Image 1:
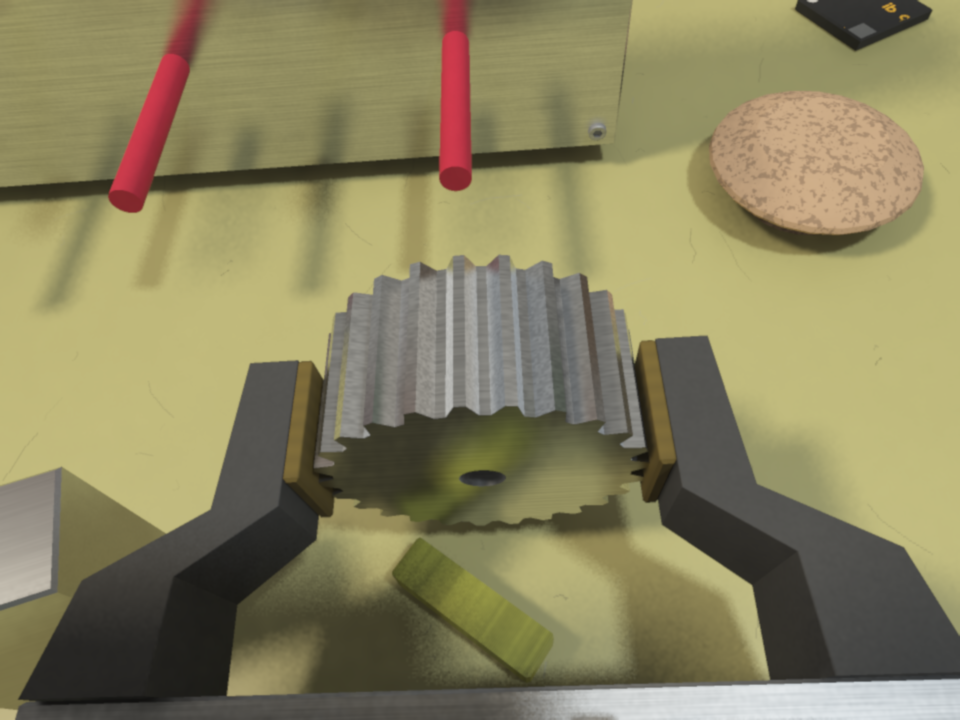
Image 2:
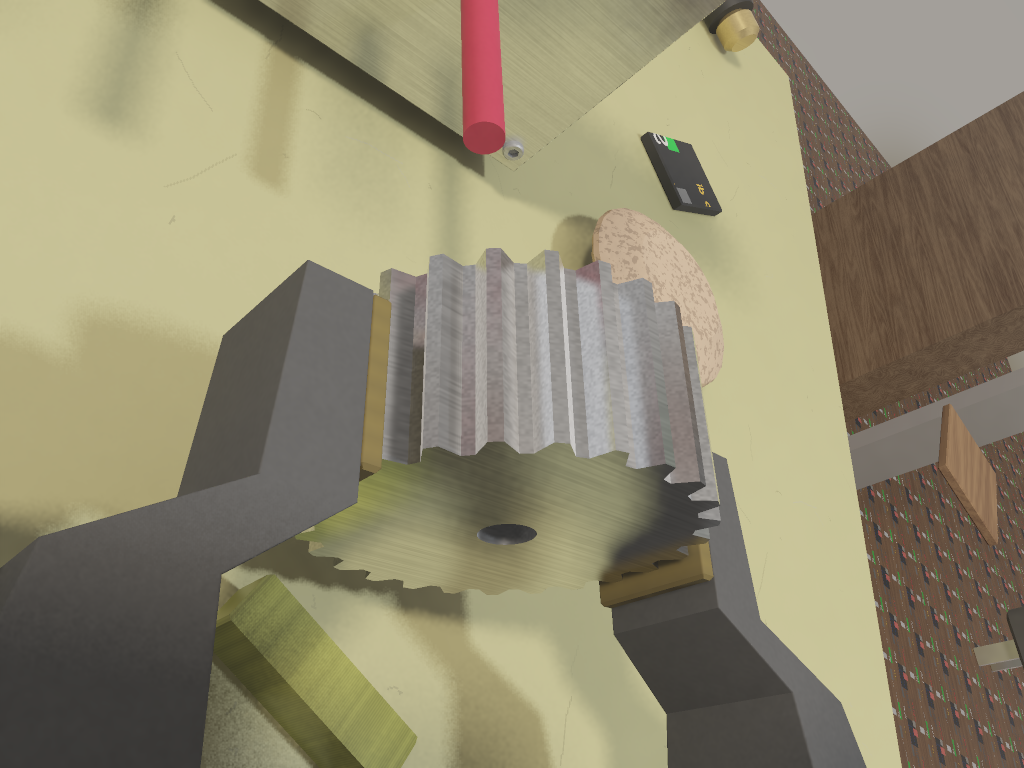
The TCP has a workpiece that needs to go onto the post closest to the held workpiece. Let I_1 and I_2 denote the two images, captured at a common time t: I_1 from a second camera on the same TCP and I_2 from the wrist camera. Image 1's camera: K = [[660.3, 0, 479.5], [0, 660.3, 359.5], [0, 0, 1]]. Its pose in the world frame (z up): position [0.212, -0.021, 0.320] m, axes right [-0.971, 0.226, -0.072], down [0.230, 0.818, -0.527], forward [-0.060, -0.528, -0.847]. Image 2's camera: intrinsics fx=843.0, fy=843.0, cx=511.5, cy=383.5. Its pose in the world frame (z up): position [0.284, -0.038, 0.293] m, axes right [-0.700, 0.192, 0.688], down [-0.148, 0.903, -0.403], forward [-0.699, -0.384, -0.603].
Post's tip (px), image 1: [455, 179]
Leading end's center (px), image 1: [479, 348]
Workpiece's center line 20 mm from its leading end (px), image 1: [482, 456]
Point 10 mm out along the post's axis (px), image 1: [455, 214]
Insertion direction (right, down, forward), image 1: [-0.02, -0.85, 0.53]
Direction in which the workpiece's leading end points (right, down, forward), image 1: [-0.02, -0.86, 0.50]
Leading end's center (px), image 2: [503, 368]
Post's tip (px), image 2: [484, 138]
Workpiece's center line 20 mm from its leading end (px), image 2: [506, 506]
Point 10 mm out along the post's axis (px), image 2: [486, 184]
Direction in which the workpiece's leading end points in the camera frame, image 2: [-0.02, -0.86, 0.50]
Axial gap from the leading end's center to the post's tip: 40 mm
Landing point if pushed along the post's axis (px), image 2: [494, 158]
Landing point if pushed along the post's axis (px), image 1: [475, 185]

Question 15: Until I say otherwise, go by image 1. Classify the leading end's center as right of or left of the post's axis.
Right

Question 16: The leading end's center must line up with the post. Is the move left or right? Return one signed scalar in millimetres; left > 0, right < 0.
+4

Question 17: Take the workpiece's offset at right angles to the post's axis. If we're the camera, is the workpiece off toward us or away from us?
away from us

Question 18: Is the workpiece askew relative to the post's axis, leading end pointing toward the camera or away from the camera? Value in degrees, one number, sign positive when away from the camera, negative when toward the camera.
-2
